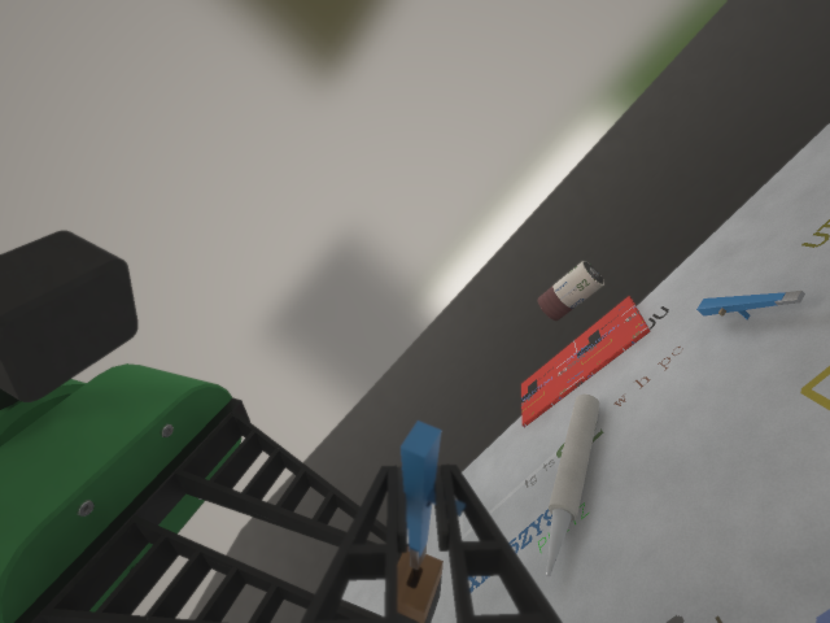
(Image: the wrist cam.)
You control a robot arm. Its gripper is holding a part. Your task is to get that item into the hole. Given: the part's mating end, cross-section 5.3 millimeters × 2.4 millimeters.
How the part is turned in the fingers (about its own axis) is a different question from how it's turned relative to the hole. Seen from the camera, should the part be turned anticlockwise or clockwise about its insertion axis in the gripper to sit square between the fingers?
Anticlockwise
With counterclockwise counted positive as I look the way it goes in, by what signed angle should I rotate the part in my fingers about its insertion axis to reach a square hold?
29.3°
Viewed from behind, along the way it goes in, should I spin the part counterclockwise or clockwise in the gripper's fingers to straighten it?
counterclockwise
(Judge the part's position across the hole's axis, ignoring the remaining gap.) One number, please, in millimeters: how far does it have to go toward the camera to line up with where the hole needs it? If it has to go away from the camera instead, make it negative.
+0.9 mm
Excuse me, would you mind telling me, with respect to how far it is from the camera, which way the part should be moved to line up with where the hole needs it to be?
Nearer the camera
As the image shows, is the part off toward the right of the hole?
Yes
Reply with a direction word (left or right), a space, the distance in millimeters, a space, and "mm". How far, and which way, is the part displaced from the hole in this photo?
right 0.8 mm
